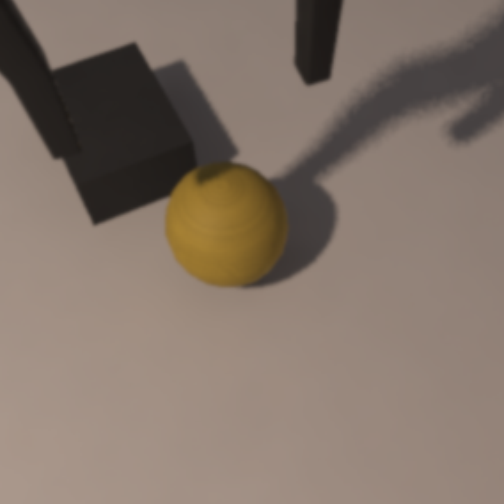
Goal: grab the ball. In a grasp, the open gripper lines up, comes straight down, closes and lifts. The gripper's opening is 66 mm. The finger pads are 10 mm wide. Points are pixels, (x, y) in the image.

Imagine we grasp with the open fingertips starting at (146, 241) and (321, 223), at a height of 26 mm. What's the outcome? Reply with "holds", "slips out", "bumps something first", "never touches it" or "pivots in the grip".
holds
